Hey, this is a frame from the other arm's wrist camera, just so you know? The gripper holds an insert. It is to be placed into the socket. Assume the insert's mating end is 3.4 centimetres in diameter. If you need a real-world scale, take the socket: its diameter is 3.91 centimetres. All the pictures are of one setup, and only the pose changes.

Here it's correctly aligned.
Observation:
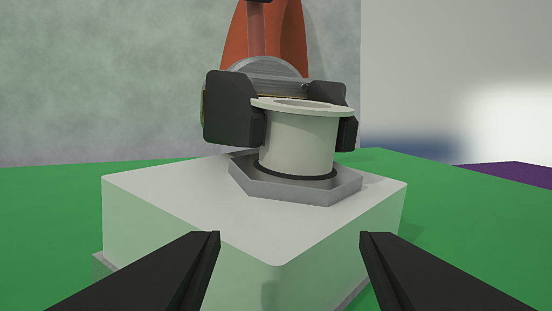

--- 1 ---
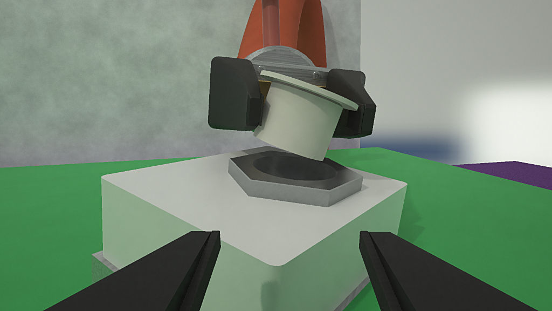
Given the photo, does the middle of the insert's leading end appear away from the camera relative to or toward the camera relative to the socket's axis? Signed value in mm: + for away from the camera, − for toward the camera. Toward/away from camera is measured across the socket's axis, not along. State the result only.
0.6

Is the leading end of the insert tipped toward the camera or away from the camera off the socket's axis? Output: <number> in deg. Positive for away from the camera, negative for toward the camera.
-7

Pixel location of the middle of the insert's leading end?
(288, 147)

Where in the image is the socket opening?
(294, 166)

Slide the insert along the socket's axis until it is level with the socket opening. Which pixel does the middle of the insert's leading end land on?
(286, 165)

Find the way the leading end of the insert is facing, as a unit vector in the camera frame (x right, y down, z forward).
[-0.34, 0.93, 0.13]

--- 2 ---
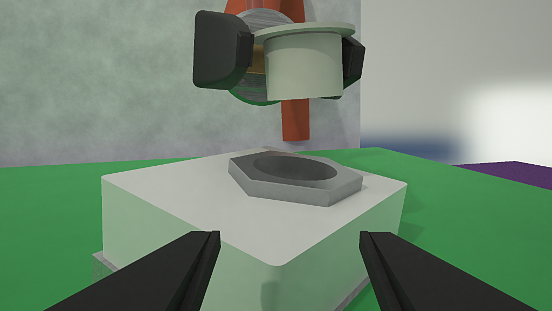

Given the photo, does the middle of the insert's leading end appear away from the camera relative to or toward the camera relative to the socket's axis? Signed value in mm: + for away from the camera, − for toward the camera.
3.4

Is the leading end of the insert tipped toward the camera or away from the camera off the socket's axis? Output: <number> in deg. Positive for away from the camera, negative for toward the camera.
-3

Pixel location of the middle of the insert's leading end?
(305, 97)

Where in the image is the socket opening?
(294, 166)

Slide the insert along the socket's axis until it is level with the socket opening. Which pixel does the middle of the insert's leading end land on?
(297, 165)

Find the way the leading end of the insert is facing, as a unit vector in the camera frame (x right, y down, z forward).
[0.07, 0.98, 0.17]

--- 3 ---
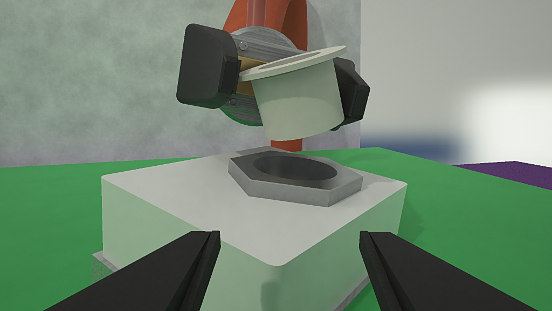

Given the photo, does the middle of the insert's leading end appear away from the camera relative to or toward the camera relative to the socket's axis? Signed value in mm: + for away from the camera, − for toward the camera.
-7.4

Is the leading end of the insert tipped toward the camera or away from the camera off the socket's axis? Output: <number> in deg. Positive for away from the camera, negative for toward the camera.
7

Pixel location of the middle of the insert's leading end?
(304, 126)

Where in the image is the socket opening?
(294, 166)

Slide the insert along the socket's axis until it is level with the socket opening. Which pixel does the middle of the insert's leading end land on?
(299, 171)

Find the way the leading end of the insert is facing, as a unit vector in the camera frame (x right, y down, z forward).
[0.25, 0.92, 0.31]

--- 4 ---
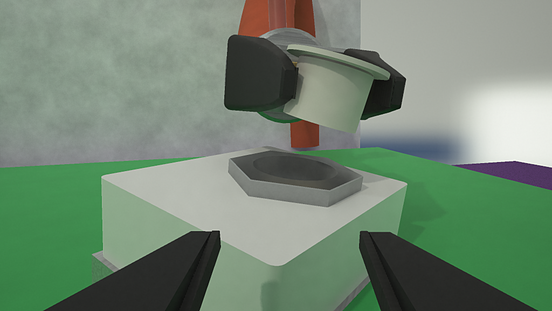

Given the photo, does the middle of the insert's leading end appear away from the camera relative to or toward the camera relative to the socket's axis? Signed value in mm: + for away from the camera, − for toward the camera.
2.5

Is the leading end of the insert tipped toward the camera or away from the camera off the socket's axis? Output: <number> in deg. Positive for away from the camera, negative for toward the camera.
-4

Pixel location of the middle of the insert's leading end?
(318, 122)

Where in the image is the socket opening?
(294, 166)

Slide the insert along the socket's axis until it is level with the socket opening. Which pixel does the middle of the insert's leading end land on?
(313, 167)

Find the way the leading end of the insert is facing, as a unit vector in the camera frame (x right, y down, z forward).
[-0.28, 0.94, 0.18]

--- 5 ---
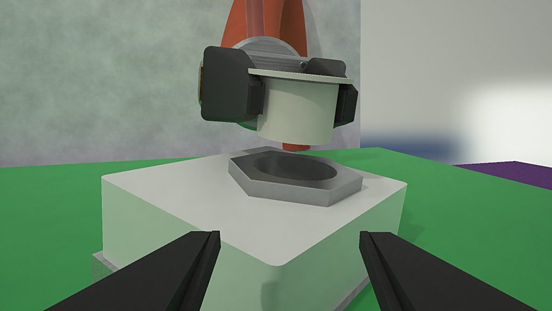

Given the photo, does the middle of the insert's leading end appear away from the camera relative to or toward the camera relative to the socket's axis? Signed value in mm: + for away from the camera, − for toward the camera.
0.6

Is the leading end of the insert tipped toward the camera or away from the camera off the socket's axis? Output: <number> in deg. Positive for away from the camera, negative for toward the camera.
0

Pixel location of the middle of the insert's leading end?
(293, 136)

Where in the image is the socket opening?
(294, 166)

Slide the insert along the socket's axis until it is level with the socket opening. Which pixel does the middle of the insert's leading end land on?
(290, 166)

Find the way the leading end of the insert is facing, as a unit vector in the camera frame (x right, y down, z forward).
[-0.10, 0.97, 0.24]

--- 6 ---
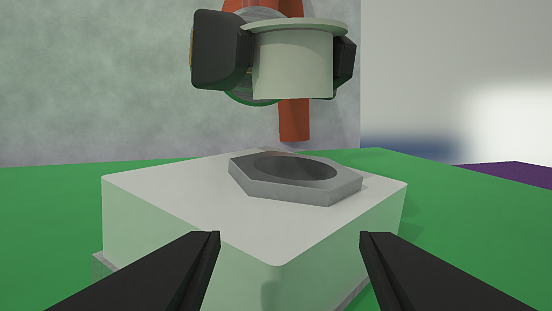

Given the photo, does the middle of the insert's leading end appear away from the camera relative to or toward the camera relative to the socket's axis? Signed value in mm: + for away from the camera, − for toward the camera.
-4.9

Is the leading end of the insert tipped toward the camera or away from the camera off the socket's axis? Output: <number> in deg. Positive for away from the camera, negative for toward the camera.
-4

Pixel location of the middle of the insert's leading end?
(292, 98)

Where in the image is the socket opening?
(294, 166)

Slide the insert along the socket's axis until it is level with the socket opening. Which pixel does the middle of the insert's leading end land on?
(285, 168)

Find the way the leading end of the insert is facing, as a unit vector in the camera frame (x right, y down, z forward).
[0.03, 0.99, 0.16]
